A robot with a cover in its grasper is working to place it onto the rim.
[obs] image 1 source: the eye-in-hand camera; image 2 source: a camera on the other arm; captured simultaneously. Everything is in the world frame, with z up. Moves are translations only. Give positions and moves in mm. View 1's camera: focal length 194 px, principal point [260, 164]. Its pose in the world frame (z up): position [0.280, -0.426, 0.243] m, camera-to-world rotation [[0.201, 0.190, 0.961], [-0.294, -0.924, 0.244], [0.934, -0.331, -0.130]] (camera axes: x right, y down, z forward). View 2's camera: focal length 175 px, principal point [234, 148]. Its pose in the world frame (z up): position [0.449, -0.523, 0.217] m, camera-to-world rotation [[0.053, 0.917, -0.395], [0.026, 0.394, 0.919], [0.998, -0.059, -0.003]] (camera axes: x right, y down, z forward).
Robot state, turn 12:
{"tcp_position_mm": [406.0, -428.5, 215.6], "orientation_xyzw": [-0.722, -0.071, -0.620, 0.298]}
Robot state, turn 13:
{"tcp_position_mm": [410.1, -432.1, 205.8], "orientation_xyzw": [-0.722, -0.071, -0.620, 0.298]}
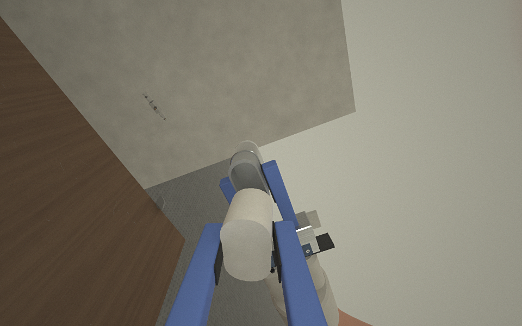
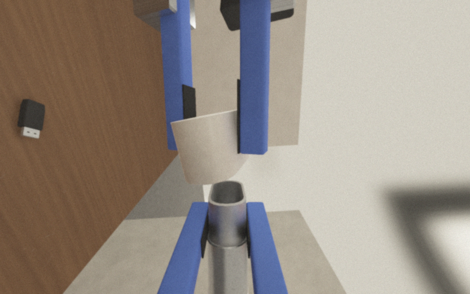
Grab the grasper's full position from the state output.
[410.1, -432.1, 205.8]
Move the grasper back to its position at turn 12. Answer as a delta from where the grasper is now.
[-4.1, 3.6, 9.8]
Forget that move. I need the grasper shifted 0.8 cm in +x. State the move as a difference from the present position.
[8.0, 0.0, 0.0]
